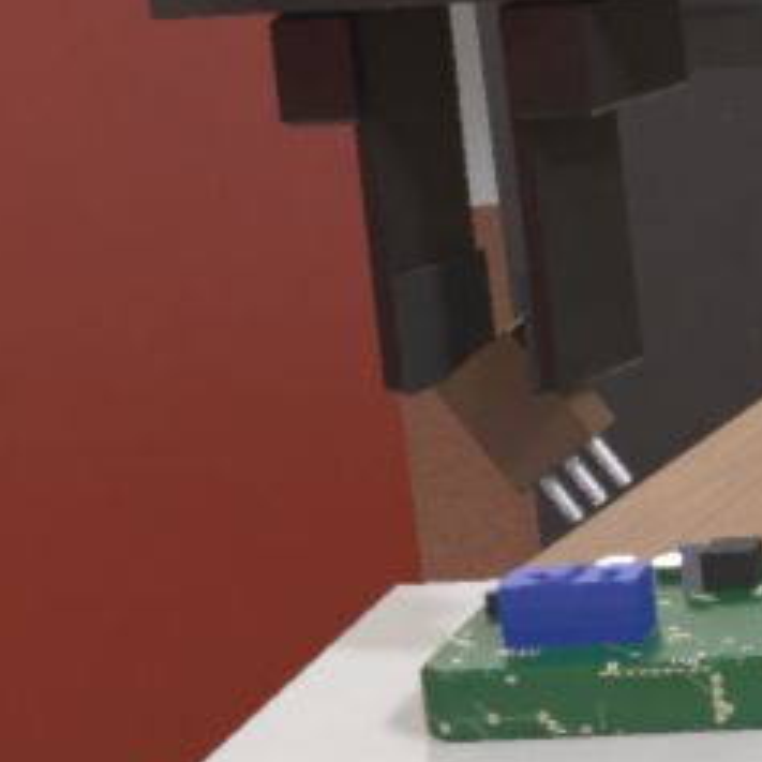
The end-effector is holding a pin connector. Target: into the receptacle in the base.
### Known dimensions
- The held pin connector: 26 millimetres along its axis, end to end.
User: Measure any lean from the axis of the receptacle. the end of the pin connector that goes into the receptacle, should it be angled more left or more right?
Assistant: left
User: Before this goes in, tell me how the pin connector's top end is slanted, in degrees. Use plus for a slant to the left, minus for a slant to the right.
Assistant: +31.9°
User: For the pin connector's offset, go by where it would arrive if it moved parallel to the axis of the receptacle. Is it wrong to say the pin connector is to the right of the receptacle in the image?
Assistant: No
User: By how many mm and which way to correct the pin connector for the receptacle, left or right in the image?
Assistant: 5.0 mm left
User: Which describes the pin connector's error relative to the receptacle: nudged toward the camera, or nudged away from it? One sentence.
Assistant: It's nudged away from the camera.
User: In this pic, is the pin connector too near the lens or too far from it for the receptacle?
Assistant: Too far
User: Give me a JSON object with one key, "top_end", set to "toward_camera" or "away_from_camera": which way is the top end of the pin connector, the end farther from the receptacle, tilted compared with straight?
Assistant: {"top_end": "away_from_camera"}
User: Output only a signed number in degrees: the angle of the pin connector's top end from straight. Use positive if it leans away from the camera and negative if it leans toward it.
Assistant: 10.4
